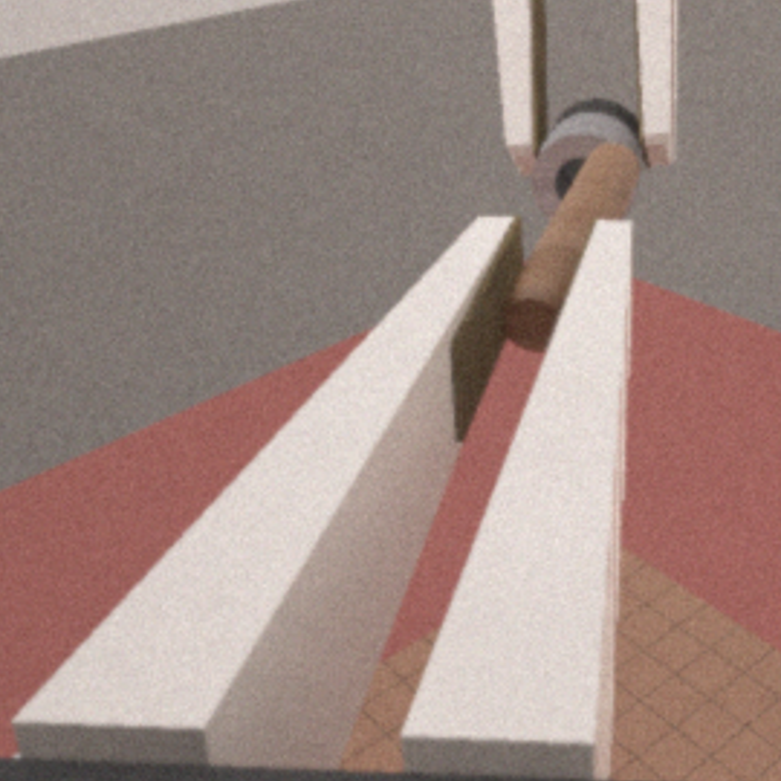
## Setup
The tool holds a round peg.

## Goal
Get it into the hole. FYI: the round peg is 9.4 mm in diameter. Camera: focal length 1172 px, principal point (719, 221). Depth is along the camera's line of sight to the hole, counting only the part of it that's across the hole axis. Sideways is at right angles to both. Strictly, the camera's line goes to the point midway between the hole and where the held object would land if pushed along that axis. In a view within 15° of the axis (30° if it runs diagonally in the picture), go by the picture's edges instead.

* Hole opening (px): (583, 184)
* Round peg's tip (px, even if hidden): (614, 166)
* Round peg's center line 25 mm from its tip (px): (587, 219)
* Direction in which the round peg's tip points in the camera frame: [0.09, -0.37, 0.93]
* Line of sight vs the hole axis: 21 degrees
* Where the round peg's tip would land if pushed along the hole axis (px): (615, 163)
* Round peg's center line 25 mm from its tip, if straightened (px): (597, 217)
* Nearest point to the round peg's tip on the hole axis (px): (582, 188)
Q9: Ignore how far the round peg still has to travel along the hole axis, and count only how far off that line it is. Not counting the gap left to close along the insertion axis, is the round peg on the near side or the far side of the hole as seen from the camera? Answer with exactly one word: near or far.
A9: near
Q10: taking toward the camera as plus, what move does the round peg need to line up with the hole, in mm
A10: -5.8 mm
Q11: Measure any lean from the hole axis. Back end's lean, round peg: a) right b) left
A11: b
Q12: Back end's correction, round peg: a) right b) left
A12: a
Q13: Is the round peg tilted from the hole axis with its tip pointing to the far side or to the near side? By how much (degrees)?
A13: 2 degrees to the near side
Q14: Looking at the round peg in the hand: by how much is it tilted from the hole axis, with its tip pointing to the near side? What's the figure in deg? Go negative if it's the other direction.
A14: 2
